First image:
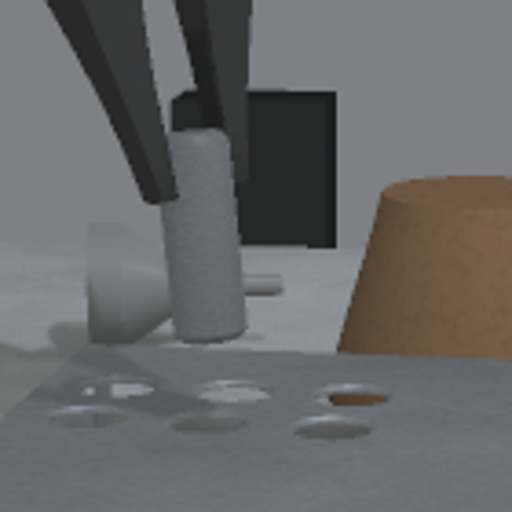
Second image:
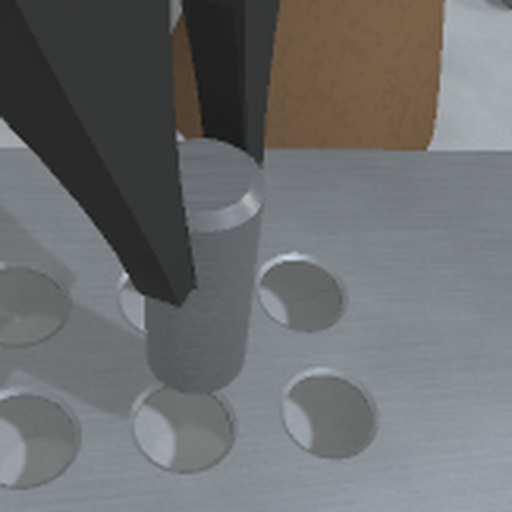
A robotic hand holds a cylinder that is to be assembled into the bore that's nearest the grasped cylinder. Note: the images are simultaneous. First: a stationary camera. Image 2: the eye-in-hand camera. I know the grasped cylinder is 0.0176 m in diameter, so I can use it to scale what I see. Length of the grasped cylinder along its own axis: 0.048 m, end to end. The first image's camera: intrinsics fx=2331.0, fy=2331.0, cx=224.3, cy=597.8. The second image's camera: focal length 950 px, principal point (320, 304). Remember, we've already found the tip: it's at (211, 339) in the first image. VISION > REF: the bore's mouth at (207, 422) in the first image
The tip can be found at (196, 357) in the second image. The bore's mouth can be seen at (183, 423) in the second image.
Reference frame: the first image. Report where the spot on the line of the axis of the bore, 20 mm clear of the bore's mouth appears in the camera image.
(206, 339)
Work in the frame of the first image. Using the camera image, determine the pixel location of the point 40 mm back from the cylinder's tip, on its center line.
(193, 168)
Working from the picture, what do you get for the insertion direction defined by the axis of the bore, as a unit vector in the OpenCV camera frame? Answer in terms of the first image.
[0.01, 0.94, 0.34]
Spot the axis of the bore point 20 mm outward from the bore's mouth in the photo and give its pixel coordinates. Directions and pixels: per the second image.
(196, 372)
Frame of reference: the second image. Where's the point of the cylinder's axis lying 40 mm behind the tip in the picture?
(202, 212)
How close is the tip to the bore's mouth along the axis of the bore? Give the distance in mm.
19.4 mm
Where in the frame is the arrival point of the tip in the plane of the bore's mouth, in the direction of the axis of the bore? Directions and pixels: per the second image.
(183, 407)
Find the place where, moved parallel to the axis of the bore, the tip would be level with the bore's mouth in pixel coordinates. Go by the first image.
(212, 418)
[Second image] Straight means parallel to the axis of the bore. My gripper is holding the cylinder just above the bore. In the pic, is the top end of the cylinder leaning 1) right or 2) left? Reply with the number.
2
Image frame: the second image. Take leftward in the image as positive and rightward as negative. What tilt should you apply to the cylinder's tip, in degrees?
6°
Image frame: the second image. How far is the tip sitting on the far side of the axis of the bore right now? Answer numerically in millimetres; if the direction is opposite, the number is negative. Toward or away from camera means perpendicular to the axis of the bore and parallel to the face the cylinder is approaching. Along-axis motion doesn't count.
+3.5
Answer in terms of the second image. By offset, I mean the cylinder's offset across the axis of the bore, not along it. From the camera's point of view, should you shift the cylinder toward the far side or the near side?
The near side
